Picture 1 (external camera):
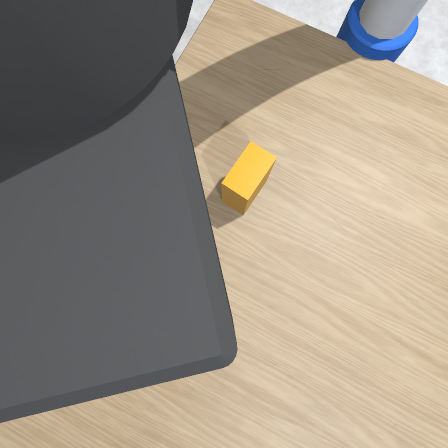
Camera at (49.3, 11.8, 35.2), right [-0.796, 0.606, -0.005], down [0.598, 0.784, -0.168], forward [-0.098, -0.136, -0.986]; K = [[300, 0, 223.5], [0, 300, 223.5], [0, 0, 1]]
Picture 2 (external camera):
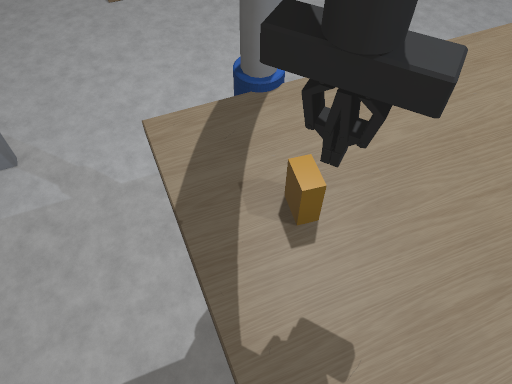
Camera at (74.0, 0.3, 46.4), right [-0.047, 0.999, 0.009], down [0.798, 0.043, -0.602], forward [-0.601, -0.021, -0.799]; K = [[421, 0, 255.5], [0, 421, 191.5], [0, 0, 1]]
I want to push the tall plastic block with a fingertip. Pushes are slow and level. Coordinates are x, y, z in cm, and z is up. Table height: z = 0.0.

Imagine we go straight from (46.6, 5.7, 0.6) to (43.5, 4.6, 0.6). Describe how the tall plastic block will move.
It slides, and turns clockwise by about 35° (seen from above).

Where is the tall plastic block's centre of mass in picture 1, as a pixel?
(246, 181)
